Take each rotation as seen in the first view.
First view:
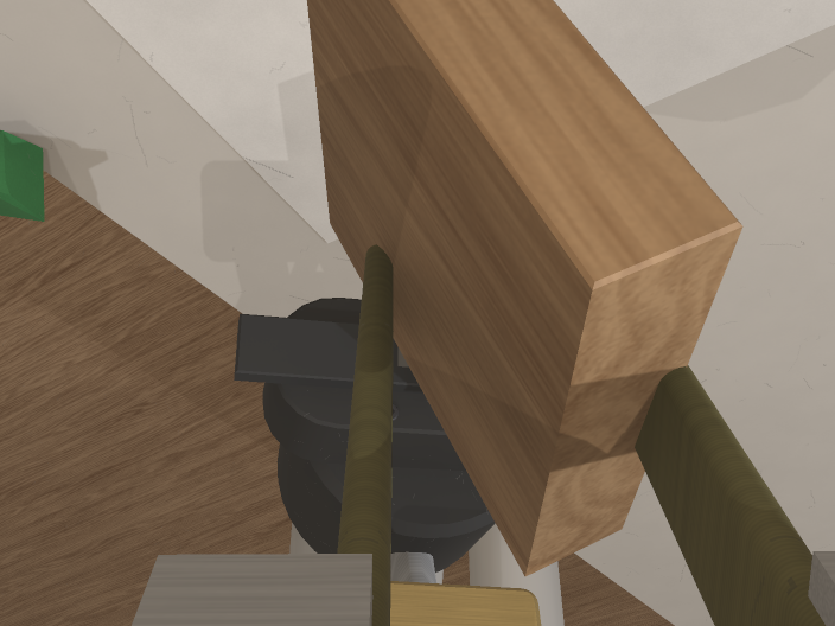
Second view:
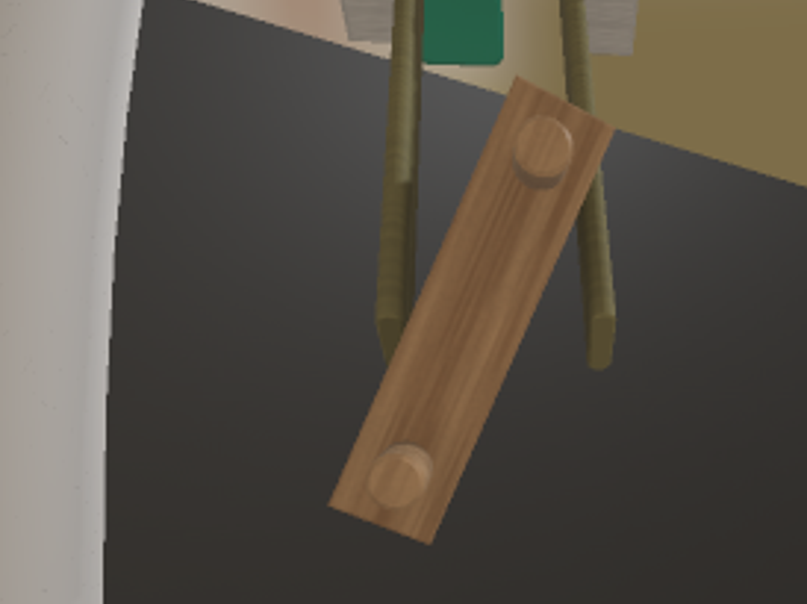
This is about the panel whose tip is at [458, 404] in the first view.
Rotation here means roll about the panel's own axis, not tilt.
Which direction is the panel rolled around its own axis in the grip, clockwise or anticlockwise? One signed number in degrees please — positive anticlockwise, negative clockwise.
25.3
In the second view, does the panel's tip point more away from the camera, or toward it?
toward
